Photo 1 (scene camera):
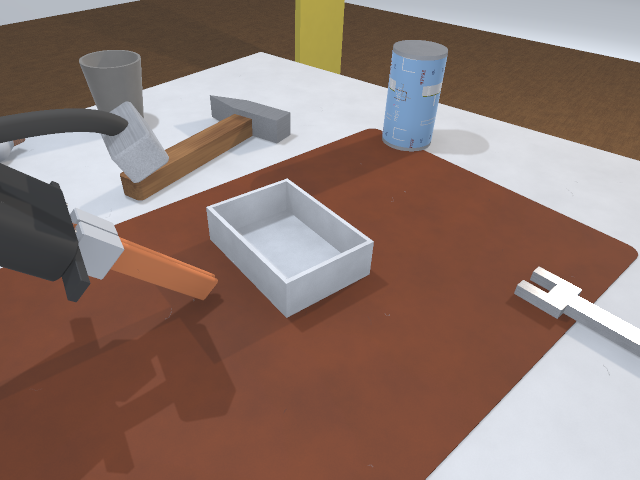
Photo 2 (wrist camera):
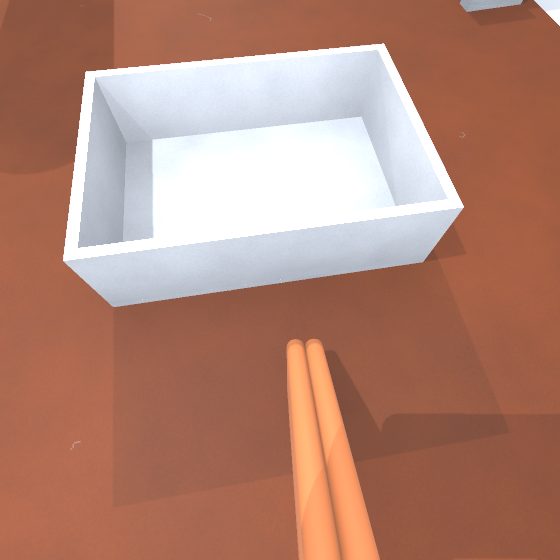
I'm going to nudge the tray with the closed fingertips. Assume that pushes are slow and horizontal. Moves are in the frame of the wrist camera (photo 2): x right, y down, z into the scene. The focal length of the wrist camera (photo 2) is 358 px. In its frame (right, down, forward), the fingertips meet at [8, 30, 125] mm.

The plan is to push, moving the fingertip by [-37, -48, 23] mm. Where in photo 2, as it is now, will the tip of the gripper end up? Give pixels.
[211, 236]

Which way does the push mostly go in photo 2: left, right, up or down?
up

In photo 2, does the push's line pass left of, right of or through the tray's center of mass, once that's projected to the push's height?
Left of it

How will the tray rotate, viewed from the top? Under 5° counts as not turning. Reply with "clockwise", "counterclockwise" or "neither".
clockwise
